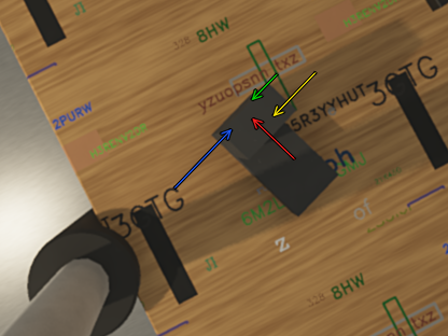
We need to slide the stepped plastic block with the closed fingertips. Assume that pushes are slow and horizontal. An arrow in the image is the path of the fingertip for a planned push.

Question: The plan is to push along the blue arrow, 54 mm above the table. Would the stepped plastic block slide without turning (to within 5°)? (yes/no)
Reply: no
